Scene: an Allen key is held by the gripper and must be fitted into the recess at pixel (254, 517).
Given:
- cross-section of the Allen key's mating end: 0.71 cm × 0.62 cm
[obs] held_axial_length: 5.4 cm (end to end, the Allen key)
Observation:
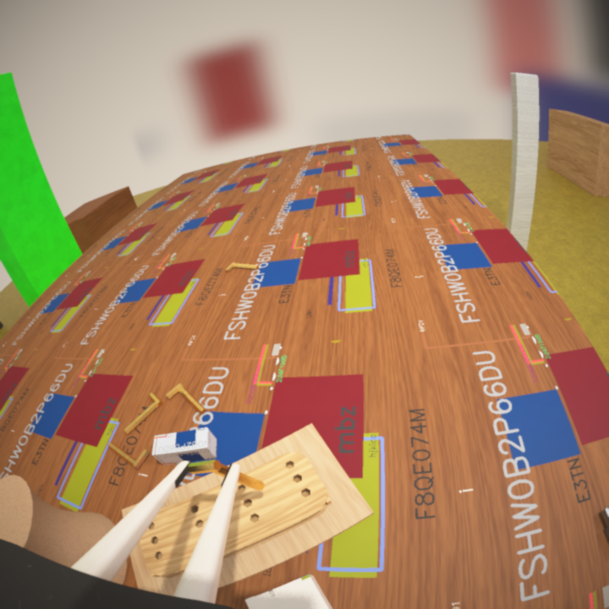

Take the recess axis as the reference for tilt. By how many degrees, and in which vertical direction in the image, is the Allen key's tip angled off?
6° up
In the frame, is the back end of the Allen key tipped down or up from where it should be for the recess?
down
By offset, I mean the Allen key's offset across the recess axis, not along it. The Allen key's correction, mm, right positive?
-10 mm
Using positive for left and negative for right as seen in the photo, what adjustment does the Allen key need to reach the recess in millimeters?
+10 mm
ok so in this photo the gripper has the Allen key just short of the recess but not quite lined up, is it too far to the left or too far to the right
too far to the right
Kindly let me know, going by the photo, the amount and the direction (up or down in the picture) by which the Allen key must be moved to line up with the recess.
Down, 18 mm
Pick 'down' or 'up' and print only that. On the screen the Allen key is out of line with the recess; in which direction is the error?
up
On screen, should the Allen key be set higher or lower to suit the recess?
lower
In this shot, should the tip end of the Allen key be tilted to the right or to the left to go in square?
It should be tilted to the left.
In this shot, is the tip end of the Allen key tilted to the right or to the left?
It's tilted to the right.
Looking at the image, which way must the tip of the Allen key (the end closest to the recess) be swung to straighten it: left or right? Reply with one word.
left
